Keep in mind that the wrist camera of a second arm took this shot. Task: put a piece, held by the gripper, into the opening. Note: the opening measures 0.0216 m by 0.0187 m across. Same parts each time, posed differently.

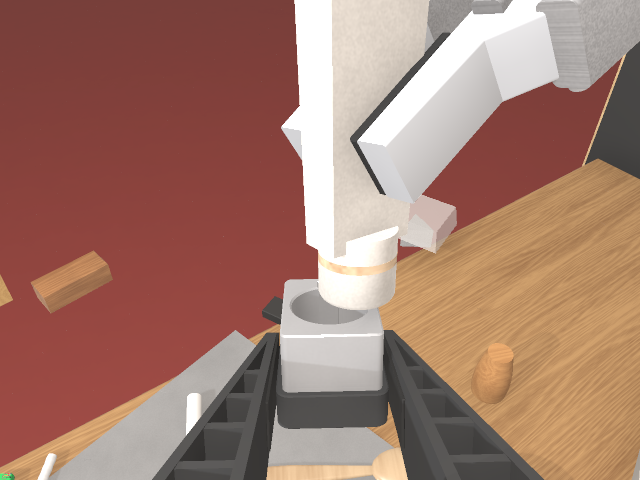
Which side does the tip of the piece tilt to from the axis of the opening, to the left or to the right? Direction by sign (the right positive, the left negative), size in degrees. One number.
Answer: -0.7

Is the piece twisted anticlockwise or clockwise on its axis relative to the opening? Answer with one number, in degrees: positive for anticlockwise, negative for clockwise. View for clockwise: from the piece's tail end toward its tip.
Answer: 36.0

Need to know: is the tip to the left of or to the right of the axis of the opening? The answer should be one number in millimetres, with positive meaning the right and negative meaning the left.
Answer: 6
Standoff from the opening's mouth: 3 mm

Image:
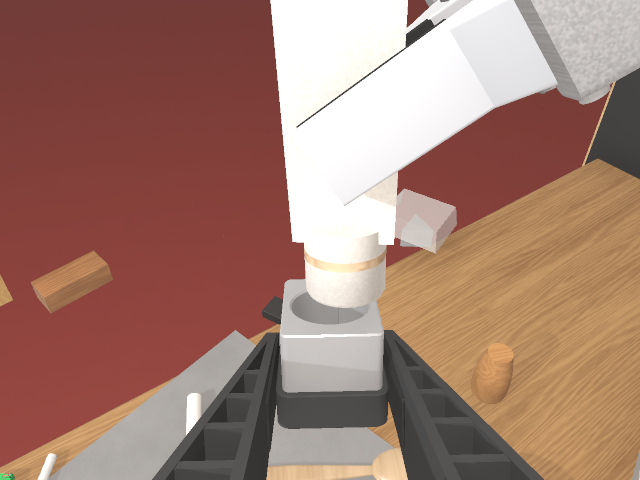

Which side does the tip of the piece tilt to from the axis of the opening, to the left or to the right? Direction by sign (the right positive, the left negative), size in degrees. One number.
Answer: 0.9

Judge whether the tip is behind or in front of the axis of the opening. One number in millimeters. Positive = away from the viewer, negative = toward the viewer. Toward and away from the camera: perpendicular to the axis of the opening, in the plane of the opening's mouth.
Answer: -4

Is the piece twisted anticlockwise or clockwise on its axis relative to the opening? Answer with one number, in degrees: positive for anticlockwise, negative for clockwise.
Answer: -8.8

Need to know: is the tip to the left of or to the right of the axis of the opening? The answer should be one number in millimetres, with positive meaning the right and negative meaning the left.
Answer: 4
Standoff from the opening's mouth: 6 mm

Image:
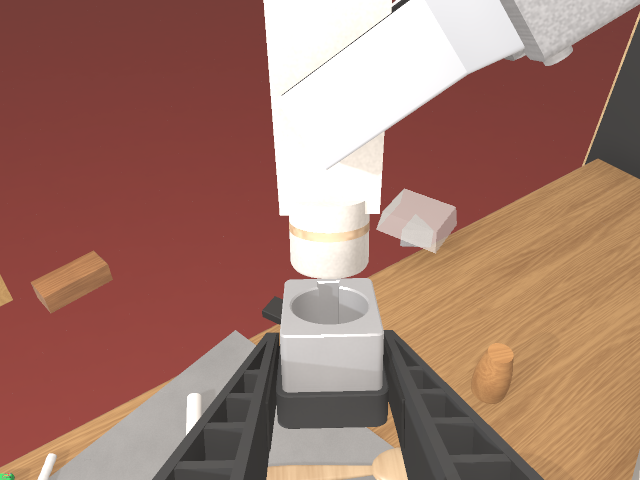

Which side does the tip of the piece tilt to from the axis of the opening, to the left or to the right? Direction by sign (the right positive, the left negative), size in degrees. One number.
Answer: 0.0

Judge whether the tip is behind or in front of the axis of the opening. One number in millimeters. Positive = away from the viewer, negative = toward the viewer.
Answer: 0

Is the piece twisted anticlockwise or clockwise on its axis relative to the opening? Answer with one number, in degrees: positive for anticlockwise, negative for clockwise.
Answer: 0.0

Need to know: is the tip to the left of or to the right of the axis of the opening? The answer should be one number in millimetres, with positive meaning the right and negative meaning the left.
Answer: 0
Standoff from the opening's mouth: 11 mm

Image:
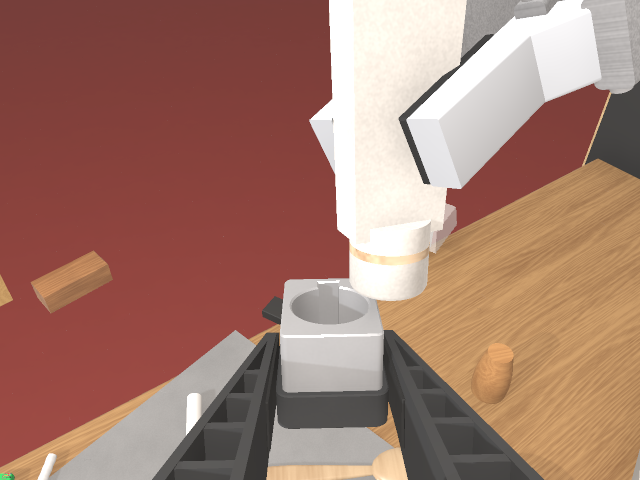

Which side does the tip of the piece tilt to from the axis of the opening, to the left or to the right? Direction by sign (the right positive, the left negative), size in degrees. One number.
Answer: 0.0

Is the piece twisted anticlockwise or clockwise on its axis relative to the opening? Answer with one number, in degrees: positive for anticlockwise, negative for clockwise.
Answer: 21.0

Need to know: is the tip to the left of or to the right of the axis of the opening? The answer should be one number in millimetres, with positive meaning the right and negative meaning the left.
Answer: 14
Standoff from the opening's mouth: 5 mm

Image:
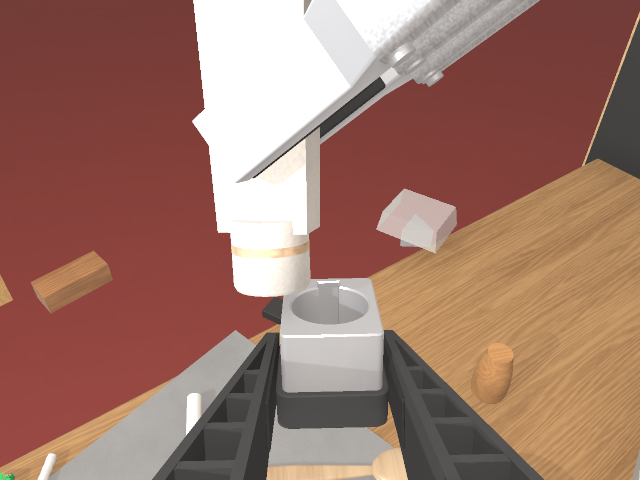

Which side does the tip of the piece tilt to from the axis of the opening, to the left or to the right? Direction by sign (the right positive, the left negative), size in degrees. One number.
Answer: 0.6

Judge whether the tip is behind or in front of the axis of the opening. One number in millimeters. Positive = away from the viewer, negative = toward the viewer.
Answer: 1

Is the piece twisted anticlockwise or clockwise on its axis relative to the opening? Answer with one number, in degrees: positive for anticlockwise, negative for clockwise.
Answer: -17.3

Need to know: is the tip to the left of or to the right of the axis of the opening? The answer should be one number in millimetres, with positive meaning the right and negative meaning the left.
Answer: -14
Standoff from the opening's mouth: 5 mm

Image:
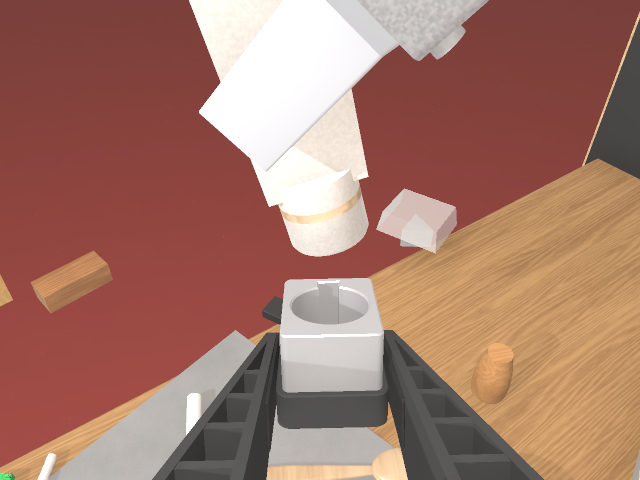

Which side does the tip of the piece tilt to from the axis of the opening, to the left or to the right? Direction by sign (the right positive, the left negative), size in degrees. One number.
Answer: 13.2

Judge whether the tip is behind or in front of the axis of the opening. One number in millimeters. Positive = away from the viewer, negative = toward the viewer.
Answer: 0

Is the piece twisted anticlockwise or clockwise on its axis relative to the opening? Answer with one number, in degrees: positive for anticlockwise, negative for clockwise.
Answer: 6.7

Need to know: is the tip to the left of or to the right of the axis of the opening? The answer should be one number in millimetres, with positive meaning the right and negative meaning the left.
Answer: 0
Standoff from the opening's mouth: 18 mm

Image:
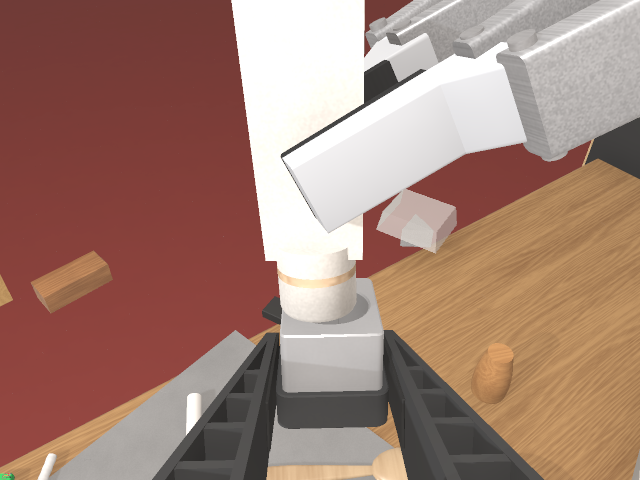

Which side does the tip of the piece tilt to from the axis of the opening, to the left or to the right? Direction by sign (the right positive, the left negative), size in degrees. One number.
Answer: 2.1

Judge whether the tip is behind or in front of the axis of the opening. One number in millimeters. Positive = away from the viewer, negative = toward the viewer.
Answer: -1

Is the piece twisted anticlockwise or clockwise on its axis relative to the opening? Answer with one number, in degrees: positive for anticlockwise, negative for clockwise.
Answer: -5.3

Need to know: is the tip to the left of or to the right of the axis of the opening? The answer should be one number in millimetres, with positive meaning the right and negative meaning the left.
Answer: -3
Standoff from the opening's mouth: 0 mm

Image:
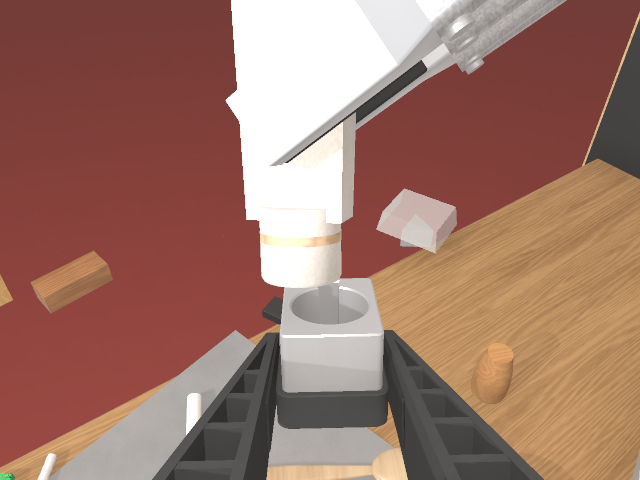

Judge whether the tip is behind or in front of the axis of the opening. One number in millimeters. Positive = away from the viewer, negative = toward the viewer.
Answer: -4

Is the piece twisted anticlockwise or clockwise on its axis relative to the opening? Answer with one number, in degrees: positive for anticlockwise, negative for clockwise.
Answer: -18.2

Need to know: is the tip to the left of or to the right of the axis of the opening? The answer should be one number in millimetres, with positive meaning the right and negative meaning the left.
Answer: -7
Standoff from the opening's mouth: 9 mm
